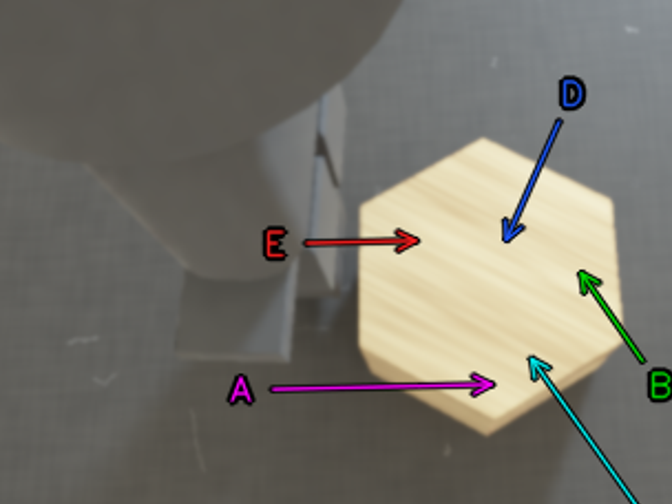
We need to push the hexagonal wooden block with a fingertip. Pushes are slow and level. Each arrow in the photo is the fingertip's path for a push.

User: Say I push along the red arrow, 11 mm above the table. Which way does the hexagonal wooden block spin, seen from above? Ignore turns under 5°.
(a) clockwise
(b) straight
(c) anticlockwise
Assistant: a
